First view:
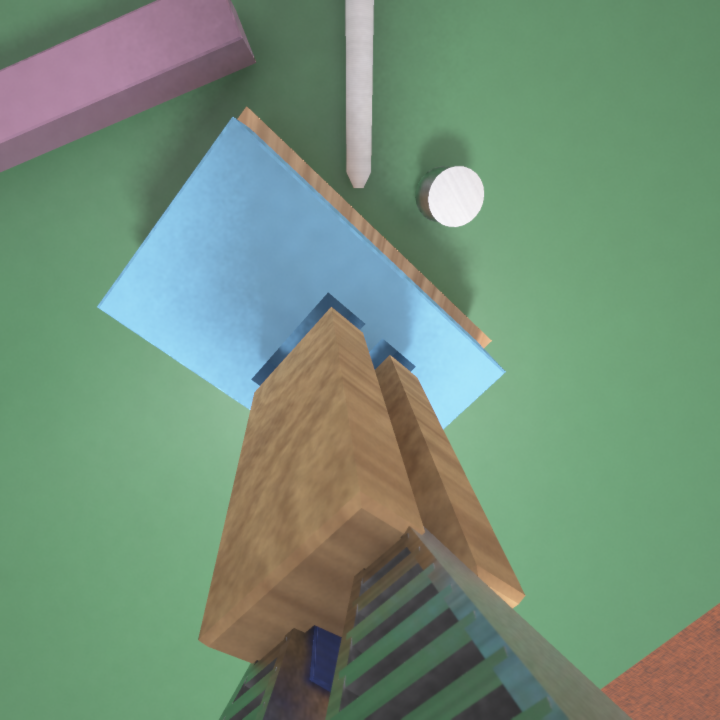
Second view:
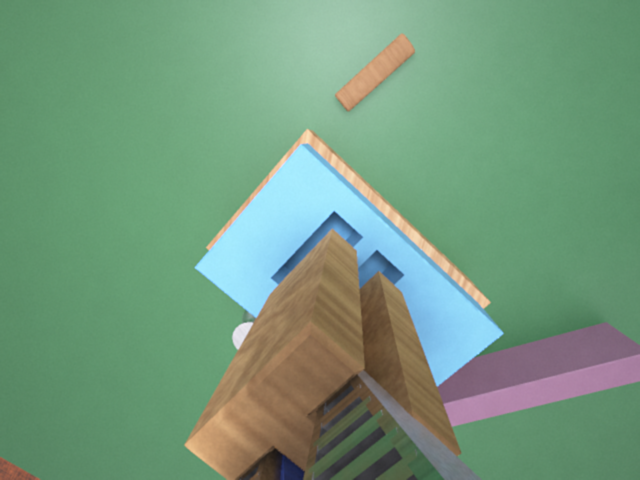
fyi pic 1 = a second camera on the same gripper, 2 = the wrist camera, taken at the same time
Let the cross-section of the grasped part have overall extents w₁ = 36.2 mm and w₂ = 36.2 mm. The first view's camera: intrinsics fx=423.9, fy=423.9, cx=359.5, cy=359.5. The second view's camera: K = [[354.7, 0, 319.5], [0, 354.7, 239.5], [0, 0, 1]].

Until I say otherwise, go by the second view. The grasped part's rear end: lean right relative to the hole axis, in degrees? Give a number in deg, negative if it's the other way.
-1
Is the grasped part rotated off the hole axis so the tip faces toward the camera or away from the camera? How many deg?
away, 2°
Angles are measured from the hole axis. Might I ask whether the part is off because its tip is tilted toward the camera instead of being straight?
No
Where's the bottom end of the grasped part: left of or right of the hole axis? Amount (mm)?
0 mm
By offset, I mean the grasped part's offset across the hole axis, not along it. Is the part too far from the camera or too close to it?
Too far from the camera, by 2 mm.
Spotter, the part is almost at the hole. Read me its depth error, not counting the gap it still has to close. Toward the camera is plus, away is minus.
-2 mm
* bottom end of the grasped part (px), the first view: (336, 383)
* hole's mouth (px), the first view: (334, 373)
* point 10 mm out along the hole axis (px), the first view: (335, 386)
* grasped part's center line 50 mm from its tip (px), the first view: (351, 497)
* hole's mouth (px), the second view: (336, 276)
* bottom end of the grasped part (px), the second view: (335, 291)
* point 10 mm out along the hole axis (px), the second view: (336, 286)
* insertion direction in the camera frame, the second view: [0.06, -0.27, 0.96]
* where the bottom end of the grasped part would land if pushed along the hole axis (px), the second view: (335, 280)
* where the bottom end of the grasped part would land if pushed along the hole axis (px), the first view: (335, 368)
